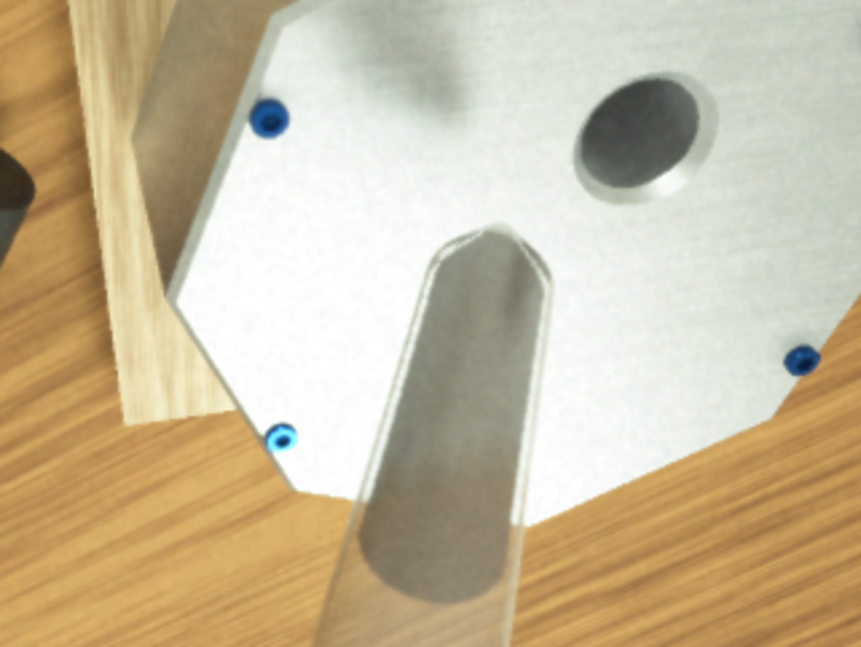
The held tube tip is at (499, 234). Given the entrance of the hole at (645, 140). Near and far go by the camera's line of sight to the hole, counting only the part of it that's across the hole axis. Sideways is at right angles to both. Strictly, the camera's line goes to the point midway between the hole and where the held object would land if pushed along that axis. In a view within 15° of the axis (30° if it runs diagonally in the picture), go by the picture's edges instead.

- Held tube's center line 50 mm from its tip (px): (449, 464)
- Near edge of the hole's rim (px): (616, 100)
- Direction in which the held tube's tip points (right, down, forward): [0.31, -0.49, 0.82]
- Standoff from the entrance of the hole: 11.0 mm
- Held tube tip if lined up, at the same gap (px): (682, 179)
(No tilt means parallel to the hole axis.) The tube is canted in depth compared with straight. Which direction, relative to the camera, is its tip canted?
Away from the camera
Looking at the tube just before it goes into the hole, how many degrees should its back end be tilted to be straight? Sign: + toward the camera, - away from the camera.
-19°
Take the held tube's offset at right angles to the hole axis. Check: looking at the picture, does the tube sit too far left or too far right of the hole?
Too far left
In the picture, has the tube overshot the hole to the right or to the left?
It has overshot to the left.
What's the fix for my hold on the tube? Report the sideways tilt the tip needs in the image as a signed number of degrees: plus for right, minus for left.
-17°
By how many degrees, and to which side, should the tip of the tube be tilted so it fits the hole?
17° to the left
